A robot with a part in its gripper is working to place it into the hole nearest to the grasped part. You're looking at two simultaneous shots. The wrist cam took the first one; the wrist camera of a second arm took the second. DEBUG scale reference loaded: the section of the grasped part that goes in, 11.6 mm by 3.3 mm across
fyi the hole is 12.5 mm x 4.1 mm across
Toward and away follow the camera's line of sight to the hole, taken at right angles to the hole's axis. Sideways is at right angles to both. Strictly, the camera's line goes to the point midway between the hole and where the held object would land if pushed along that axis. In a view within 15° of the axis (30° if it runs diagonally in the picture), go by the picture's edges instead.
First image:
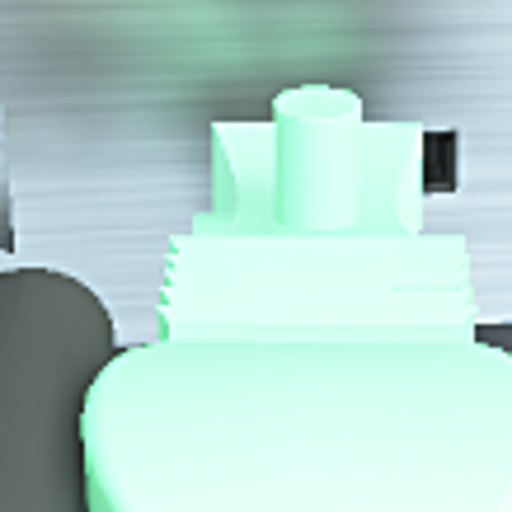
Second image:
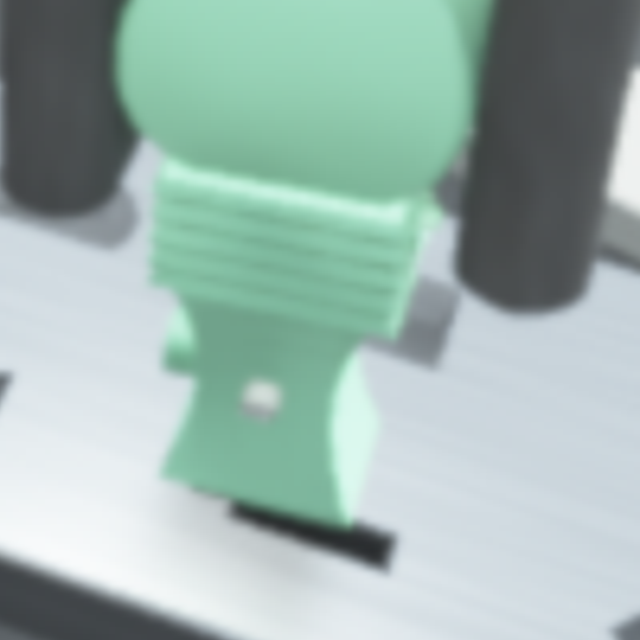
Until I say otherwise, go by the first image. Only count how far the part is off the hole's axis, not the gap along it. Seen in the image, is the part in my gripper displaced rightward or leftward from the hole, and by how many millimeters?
Leftward, 4.2 mm

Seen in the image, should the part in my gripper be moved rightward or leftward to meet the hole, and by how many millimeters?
Rightward, 4.2 mm

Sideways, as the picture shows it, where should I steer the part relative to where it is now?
Further right

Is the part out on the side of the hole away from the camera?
No

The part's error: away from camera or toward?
Toward the camera.

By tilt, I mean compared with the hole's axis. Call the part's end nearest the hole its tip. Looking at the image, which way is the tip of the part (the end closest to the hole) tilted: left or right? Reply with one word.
right

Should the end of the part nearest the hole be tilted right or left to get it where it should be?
left
